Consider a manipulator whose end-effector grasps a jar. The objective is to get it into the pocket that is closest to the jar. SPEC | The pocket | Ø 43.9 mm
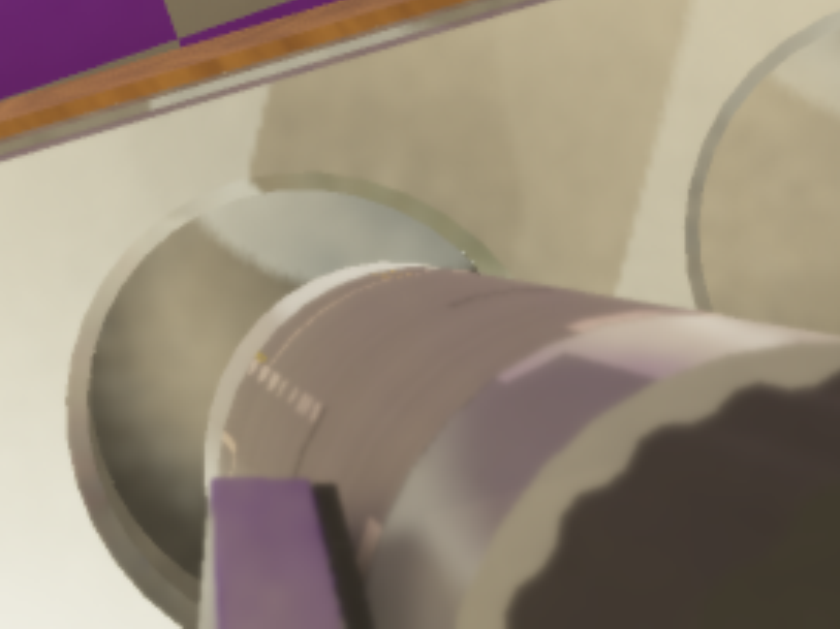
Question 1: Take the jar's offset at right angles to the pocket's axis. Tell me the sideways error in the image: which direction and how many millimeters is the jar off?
Right, 6.3 mm

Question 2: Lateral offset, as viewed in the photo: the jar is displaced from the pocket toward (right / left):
Right

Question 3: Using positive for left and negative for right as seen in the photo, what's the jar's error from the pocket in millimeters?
-6.3 mm

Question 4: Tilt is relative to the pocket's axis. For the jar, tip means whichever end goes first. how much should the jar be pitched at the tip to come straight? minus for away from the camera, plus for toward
+7°

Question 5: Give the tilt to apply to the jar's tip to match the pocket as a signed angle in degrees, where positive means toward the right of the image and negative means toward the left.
+9°

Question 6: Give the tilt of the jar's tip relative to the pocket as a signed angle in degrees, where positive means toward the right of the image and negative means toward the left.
-9°

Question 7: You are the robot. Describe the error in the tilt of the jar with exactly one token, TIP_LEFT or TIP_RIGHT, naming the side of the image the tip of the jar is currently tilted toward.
TIP_LEFT

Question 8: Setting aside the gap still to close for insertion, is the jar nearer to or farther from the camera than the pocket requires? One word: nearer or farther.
farther

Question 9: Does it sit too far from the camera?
Yes.

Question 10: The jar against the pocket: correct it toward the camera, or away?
toward the camera
